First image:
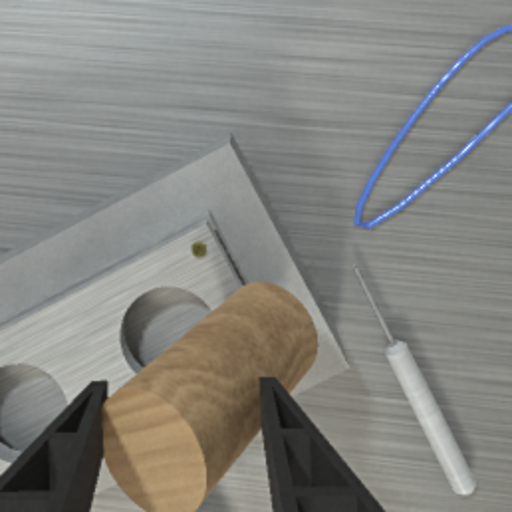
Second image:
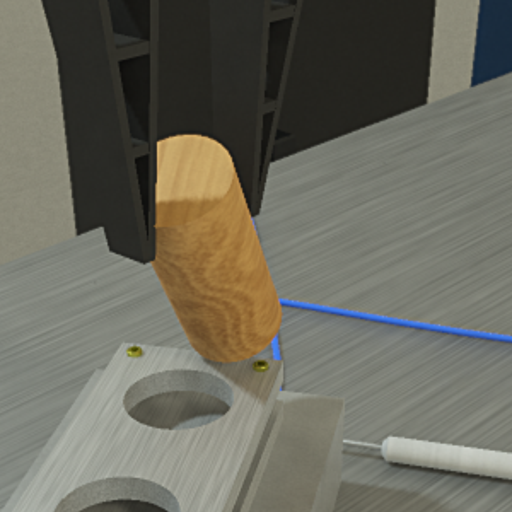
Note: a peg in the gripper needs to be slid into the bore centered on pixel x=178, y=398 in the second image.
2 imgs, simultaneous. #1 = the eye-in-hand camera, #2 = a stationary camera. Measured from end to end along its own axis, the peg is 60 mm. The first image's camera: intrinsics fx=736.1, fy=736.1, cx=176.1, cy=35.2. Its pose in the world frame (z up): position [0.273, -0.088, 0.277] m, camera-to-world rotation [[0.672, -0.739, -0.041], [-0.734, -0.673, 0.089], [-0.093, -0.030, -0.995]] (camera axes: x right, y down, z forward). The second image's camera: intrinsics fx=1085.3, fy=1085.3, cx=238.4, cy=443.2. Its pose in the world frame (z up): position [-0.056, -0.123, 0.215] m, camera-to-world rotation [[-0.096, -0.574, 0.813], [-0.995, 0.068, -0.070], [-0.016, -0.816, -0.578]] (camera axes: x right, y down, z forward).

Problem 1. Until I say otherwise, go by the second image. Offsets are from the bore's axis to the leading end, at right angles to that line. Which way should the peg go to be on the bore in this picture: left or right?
left
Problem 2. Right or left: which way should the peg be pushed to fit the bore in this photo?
It should be pushed to the left.
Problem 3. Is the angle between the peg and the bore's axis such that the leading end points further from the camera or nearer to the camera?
further
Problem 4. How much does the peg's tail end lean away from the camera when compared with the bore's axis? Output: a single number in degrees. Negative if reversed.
-26
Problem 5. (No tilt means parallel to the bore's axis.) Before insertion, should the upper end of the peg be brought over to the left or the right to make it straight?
right
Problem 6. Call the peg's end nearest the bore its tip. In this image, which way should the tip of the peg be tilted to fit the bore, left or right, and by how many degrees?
Left, 13 degrees
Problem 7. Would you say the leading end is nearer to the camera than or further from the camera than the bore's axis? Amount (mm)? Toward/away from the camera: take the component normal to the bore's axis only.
further, 25.9 mm
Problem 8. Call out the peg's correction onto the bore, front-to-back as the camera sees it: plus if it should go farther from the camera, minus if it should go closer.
-25.9 mm
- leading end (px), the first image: [270, 330]
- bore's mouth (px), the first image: [169, 337]
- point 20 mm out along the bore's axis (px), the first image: [162, 365]
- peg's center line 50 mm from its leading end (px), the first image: [175, 426]
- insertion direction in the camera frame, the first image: [0.09, 0.03, 1.00]
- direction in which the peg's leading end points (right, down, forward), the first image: [0.54, -0.10, 0.83]
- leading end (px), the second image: [233, 320]
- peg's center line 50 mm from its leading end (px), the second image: [187, 207]
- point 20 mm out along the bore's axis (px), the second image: [174, 334]
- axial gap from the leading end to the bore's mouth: 9.5 mm
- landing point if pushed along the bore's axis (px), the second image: [234, 348]
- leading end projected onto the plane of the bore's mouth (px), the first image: [269, 319]
